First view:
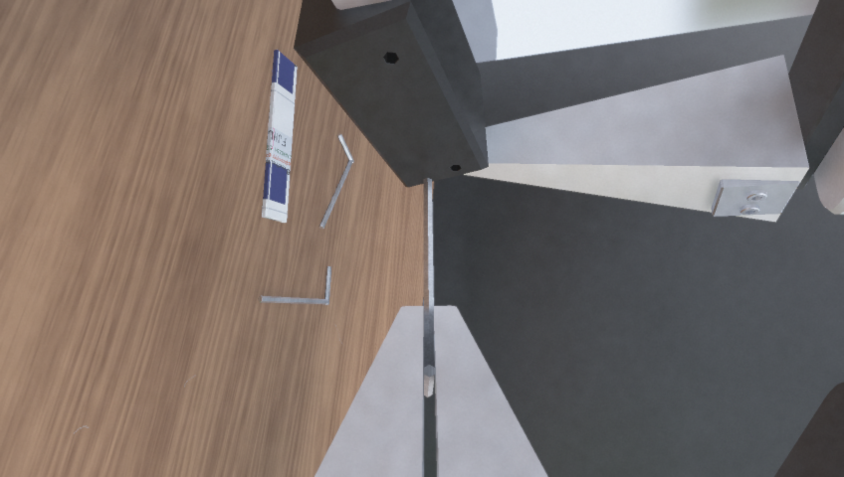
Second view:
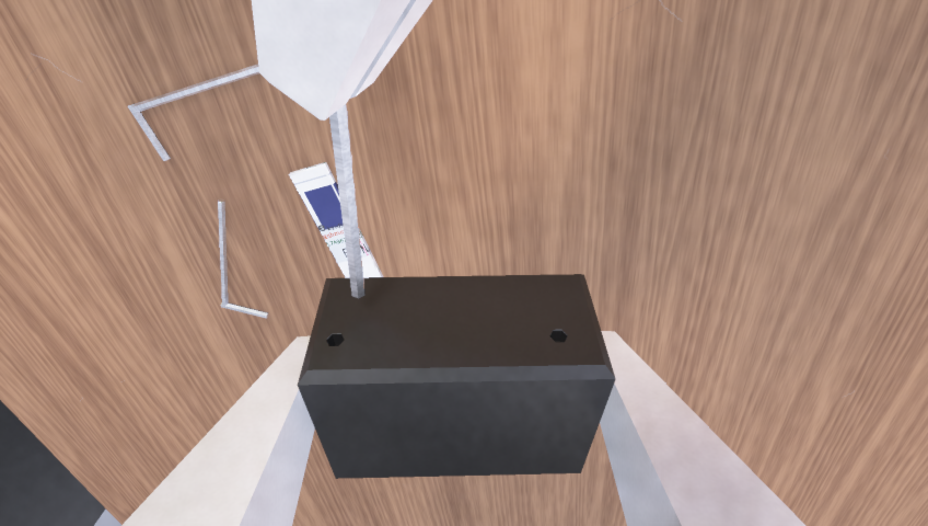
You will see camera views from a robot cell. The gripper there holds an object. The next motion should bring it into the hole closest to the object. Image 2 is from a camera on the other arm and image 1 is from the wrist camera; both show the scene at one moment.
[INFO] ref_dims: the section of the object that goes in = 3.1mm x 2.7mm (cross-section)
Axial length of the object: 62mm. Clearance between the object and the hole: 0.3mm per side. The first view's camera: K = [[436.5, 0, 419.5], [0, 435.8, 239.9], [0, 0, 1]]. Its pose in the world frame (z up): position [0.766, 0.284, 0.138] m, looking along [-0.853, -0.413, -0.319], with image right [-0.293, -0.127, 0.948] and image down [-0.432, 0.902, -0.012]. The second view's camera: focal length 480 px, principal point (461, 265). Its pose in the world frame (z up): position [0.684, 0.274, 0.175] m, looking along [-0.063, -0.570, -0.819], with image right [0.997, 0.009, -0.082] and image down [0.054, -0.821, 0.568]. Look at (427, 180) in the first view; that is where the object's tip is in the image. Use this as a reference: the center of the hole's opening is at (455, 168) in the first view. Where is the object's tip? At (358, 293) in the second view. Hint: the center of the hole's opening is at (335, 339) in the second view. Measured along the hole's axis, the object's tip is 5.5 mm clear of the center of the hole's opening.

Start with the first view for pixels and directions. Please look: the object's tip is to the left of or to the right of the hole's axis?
Left
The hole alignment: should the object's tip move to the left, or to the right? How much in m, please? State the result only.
0.0090 m right
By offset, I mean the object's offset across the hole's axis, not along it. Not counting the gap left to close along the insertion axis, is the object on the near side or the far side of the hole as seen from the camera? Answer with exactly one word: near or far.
near
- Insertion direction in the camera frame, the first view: [0.00, -0.89, 0.45]
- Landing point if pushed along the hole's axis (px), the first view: (427, 166)
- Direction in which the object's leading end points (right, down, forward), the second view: [-0.07, 0.72, 0.69]
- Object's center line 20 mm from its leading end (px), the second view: (350, 220)
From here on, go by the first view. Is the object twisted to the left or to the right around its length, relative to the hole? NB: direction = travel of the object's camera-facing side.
Right
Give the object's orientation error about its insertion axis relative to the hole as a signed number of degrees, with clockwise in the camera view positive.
23°
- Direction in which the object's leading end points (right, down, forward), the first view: [0.00, -0.85, 0.52]
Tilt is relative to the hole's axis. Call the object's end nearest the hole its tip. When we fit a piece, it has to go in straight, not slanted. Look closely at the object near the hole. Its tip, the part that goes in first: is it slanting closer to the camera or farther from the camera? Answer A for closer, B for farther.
B
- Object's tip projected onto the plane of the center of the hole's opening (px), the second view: (362, 311)
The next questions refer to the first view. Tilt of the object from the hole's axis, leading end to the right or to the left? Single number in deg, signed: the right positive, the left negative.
0
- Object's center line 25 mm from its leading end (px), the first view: (428, 248)
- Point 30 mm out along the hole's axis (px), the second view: (302, 226)
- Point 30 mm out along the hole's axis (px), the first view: (459, 251)
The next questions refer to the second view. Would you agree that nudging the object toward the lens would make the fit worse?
No
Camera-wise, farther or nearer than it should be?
Farther
